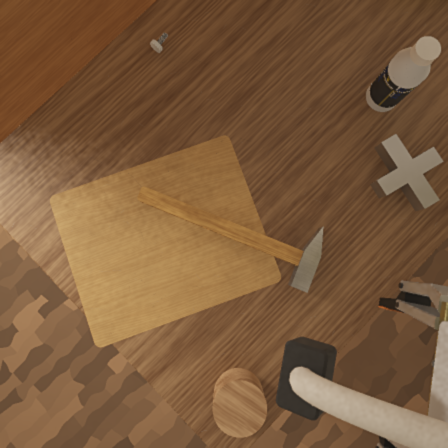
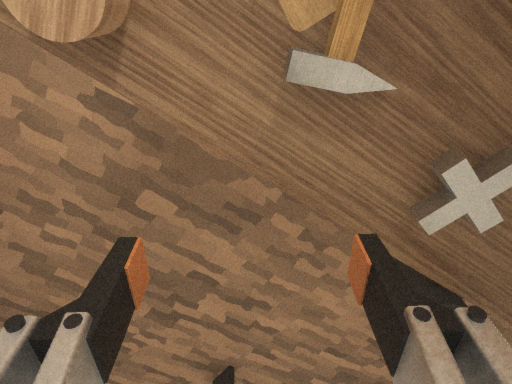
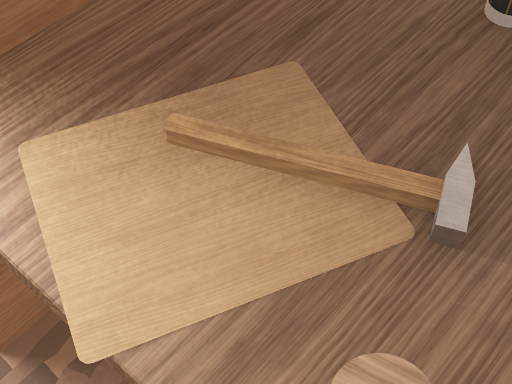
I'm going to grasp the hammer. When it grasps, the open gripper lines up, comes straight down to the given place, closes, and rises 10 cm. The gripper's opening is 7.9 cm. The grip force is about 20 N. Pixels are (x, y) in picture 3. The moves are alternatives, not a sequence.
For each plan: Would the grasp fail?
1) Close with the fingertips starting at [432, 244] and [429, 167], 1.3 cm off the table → No
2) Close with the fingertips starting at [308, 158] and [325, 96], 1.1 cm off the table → Yes
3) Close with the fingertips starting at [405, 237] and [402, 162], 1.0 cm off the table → No
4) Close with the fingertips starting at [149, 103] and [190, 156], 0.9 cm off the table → Yes
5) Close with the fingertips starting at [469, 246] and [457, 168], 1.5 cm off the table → Yes
